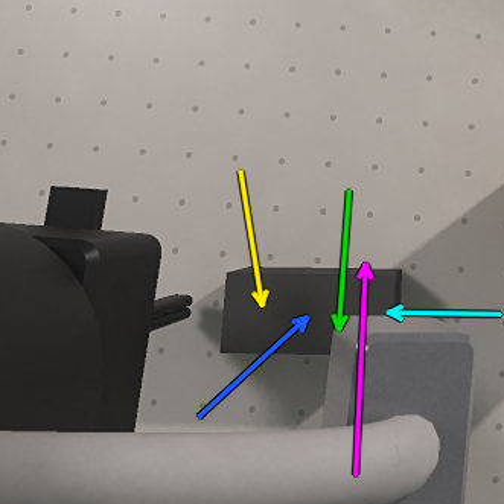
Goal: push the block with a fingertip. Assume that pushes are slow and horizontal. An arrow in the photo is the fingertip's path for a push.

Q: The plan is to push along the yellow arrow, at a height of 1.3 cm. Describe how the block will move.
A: It slides, and turns counterclockwise by about 25° (seen from above).
